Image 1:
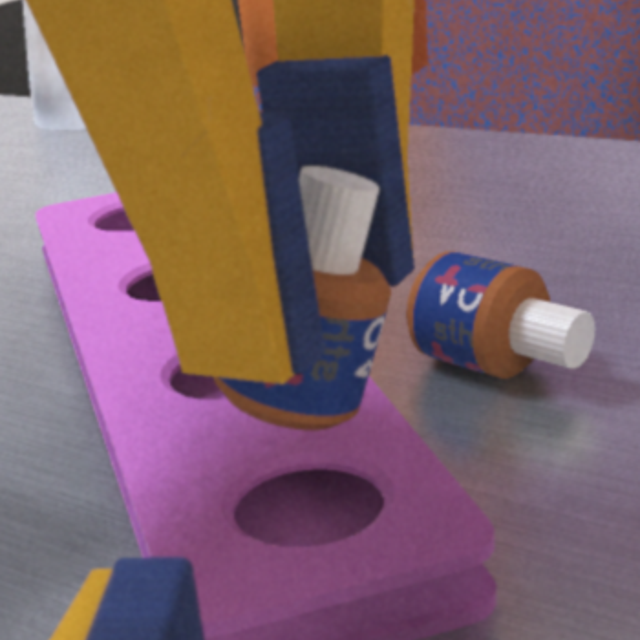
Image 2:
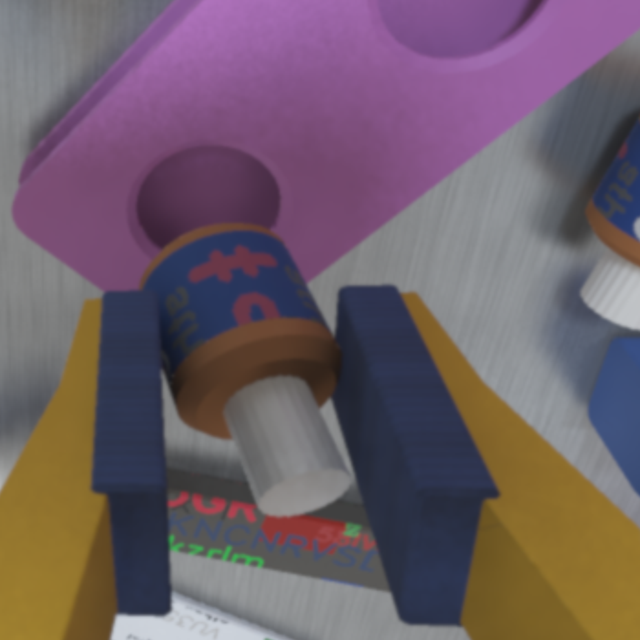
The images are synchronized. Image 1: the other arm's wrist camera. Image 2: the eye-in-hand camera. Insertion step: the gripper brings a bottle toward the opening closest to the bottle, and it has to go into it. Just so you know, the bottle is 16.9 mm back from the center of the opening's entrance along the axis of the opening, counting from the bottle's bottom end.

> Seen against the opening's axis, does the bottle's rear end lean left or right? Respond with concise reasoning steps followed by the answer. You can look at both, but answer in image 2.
Leading end at (209, 266)
30 mm back along its center line: (289, 458)
If it were straight, that would be at (230, 425)
The difference has a component of 55.1 px right
At about 8.89 px/mm, that's 55.1 / 8.89 = 6.2 mm
Its rear end leans asin(6.2 / 30) = 12° that way, so its leading end points left
Answer: right
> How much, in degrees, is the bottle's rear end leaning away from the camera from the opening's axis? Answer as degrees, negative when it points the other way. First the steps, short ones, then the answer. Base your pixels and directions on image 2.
If it were straight, the bottle would be seen about 37° from end-on
It's seen about 53° from end-on
Its rear end leans 53 - 37 = 16° away from the camera, so its leading end points towards the camera
Answer: +16
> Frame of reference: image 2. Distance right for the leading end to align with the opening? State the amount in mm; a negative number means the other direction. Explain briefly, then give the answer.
Leading end at (209, 266), opening at (208, 211)
Gap along the axis ≈ 16.9 mm
Pushed straight in, it lands at (200, 204)
Its miss has a component of 7.0 px left
Scale that way ≈ 6.25 px/mm
Offset = 7.0 / 6.25 = 1.1 mm
Answer: +1.1
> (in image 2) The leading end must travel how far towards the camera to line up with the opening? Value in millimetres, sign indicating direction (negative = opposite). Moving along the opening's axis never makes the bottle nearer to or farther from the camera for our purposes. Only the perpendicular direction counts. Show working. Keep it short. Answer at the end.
Image 2: leading end at (209, 266), opening at (208, 211)
Image 1: leading end at (283, 402), opening at (307, 496)
Let g be the gap along the axis, d the offset away from image 2's camera, and s the offset to the right in image 2
s ≈ -1.1 mm
In image 2 it looks 7.9 mm out along the axis: 0.54 g + 0.84 d + 0.01 s = 7.9
In image 1 it looks 14.1 mm out along the axis: 0.84 g - 0.23 d + 0.49 s = 14.1
Solving: g = 17.0 mm, d = -1.5 mm
Answer: -1.5
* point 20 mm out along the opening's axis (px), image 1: (294, 381)
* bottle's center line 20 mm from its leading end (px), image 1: (315, 275)
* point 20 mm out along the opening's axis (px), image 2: (220, 287)
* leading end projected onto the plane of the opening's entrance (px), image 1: (295, 499)
